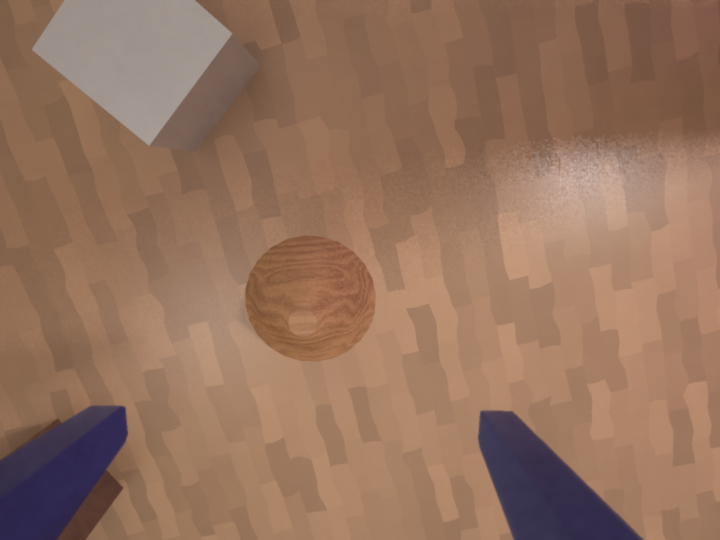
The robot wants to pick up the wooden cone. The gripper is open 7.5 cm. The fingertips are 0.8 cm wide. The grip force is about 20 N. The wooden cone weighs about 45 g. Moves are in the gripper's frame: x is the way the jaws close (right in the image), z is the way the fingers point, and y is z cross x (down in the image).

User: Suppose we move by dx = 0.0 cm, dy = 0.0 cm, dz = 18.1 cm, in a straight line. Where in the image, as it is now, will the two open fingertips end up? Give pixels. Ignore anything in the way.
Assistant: (273, 260) and (399, 262)

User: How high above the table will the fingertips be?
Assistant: -1.2 cm

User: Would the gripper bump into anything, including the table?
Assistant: Yes.

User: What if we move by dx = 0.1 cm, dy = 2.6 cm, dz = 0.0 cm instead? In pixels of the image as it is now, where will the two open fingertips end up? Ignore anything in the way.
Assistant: (141, 527) and (475, 530)
